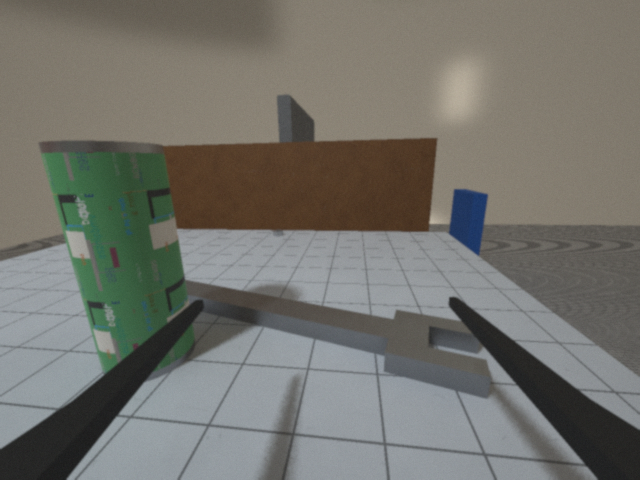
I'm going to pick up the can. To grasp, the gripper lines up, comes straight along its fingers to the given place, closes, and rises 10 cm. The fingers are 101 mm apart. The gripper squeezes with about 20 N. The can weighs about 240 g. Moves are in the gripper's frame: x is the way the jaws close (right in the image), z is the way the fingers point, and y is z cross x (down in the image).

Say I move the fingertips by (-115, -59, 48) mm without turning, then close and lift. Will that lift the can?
Yes

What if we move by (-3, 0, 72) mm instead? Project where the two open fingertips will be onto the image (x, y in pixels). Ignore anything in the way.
(244, 250) and (395, 247)

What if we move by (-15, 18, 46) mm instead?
(215, 293) and (384, 291)

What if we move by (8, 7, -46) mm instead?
(163, 416) and (561, 414)

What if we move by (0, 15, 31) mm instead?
(231, 300) and (419, 298)
